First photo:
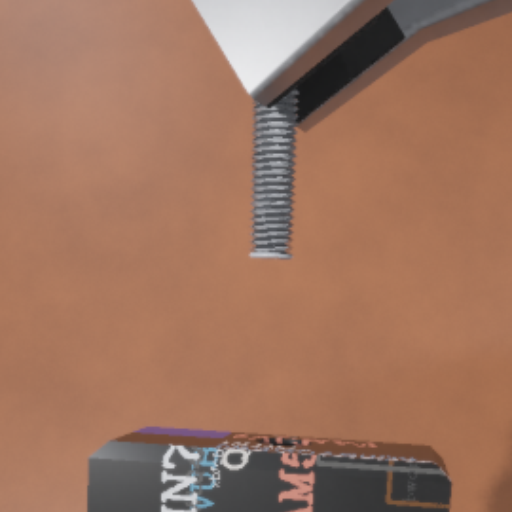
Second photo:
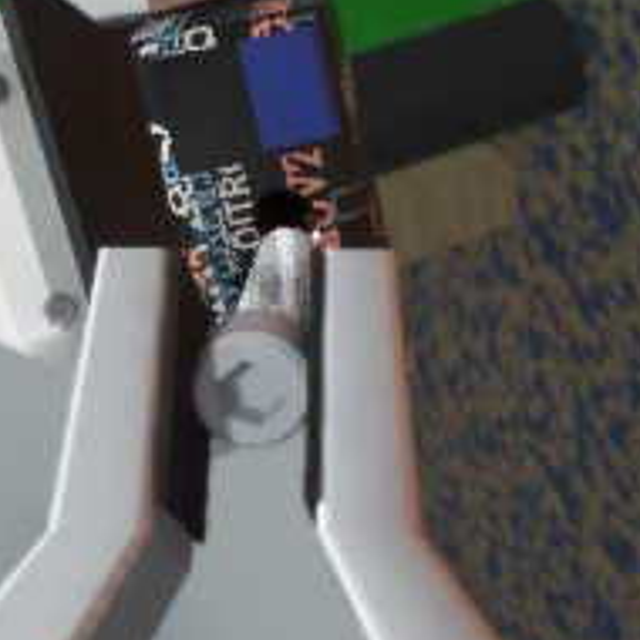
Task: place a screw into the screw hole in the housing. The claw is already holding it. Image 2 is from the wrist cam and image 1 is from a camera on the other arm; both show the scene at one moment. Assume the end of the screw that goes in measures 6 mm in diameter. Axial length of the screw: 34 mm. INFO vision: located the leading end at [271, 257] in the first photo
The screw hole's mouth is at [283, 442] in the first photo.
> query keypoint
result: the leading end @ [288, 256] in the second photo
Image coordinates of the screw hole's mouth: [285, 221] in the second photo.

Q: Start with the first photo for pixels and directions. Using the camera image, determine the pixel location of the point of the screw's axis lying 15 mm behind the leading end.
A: [274, 138]
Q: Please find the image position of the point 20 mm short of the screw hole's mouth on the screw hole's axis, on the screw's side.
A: [291, 290]
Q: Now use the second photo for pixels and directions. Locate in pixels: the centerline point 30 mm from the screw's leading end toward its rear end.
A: [256, 374]
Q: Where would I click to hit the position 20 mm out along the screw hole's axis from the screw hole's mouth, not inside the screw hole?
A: [274, 278]
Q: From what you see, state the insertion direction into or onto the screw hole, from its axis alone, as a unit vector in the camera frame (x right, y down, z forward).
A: [-0.03, -0.25, 0.97]
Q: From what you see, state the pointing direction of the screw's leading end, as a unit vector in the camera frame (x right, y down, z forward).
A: [0.00, -0.24, 0.97]
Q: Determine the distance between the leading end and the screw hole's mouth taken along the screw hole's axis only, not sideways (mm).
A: 24 mm
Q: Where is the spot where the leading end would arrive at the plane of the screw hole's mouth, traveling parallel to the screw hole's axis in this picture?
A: [299, 190]
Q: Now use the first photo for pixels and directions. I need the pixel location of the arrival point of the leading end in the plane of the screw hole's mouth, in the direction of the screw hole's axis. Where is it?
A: [262, 438]
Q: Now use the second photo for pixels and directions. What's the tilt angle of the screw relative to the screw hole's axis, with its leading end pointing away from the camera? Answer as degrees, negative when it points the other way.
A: 0
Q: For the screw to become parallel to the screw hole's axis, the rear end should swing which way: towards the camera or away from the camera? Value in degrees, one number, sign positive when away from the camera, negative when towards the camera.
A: 0
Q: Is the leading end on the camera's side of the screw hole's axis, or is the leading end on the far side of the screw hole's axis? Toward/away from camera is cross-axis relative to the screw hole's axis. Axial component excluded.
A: camera's side
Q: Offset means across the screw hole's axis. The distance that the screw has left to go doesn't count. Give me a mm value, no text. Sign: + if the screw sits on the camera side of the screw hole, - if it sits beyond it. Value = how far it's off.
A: 4
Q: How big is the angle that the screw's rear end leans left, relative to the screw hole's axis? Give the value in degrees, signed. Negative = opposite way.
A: 2
